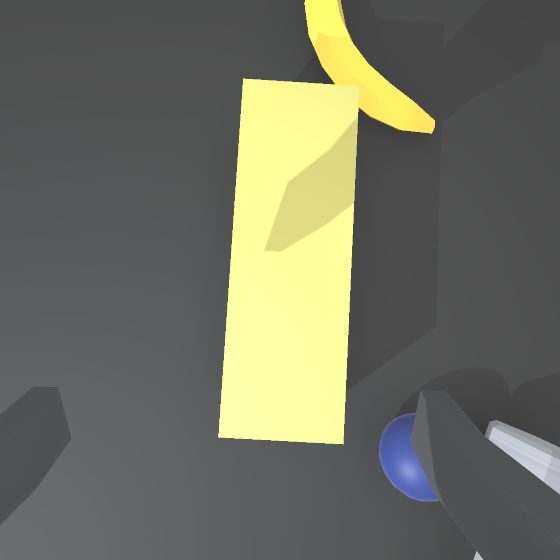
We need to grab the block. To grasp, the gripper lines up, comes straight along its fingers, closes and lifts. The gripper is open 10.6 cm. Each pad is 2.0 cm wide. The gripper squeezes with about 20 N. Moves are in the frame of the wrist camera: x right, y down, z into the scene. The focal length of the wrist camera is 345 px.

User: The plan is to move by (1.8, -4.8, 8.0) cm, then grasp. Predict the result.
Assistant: It's held firmly, and lifts cleanly.

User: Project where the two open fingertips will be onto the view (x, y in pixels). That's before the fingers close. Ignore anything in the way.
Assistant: (191, 264) and (389, 267)

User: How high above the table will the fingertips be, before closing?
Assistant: 4.8 cm
